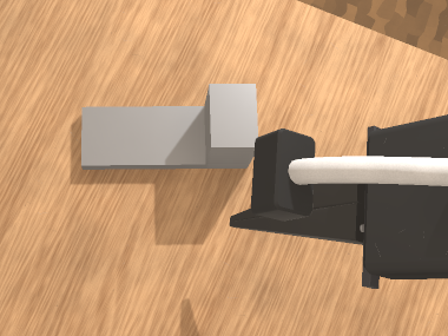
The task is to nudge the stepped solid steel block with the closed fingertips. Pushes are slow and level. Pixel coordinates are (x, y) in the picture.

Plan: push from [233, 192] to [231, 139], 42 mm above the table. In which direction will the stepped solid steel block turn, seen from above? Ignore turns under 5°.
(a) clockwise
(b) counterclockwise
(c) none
b
